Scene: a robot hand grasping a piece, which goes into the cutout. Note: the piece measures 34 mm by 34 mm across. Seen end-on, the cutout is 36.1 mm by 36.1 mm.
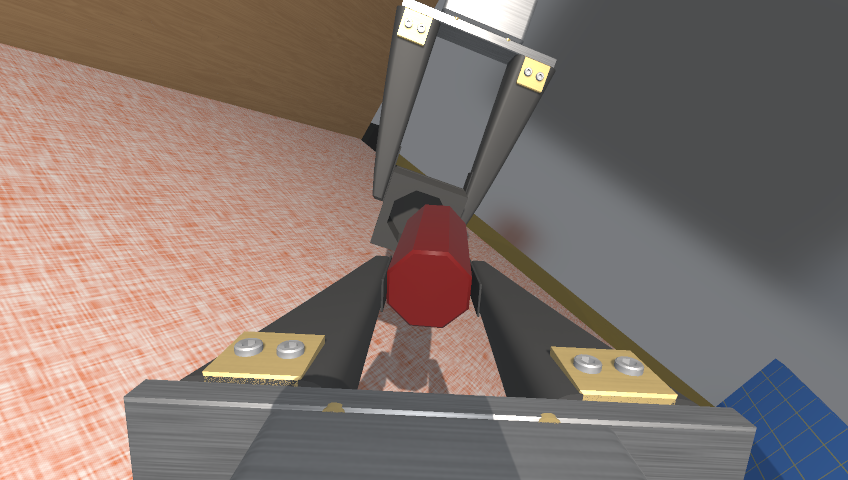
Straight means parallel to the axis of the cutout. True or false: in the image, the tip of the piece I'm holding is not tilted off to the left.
True

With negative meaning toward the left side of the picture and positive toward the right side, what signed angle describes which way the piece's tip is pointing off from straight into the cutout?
+5°

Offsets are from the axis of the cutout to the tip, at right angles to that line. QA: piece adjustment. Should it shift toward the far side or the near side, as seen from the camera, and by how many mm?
Near side, 3.1 mm

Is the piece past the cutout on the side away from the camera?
Yes

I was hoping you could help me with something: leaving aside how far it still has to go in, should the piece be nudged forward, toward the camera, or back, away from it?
forward

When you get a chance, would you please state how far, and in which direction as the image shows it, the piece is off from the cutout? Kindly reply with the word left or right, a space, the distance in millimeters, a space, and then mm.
right 10.2 mm

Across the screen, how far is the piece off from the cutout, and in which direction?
10.2 mm to the right

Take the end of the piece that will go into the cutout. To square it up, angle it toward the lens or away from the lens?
Toward the lens

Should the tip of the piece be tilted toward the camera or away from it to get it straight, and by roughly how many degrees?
Toward the camera, 2°
